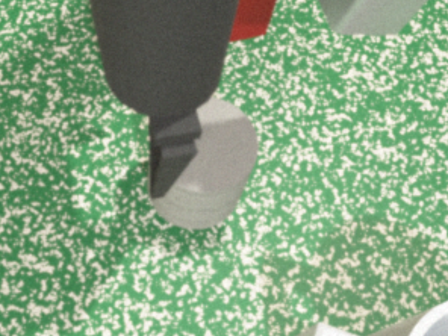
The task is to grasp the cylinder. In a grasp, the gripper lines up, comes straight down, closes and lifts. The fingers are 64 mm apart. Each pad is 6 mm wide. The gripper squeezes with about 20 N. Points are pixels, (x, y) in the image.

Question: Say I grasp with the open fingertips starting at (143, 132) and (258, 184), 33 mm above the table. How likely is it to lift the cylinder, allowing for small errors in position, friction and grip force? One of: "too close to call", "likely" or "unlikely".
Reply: likely
